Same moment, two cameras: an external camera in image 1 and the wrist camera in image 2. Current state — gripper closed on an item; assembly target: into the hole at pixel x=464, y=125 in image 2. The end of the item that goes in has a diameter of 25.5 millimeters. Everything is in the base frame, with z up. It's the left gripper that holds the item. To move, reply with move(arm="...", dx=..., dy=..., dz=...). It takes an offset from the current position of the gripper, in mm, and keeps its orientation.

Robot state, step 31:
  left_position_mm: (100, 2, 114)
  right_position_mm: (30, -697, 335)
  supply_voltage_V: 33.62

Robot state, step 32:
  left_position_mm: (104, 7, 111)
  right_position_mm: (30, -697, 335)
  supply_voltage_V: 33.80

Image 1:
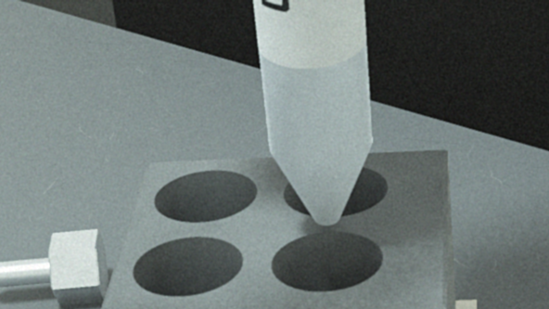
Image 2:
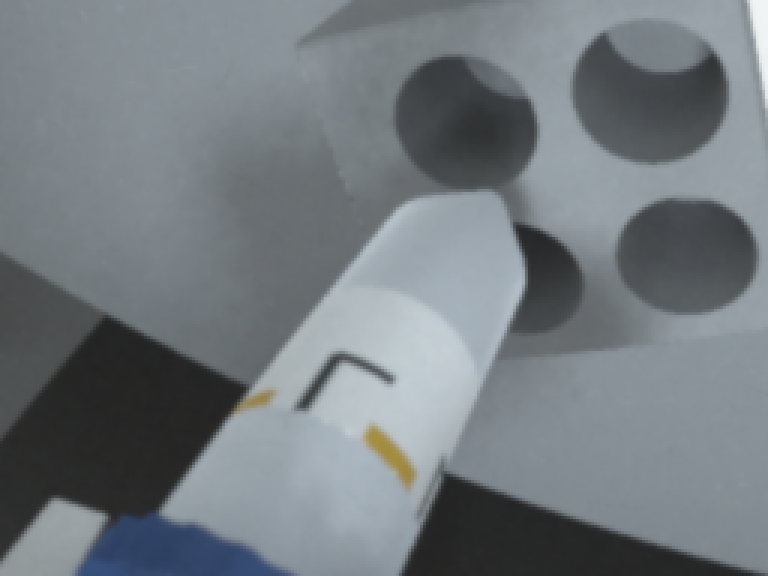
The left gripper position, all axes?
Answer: (104, 7, 111)
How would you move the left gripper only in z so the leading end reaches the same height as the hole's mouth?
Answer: move(arm="left", dx=0, dy=0, dz=-3)
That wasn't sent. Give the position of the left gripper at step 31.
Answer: (100, 2, 114)
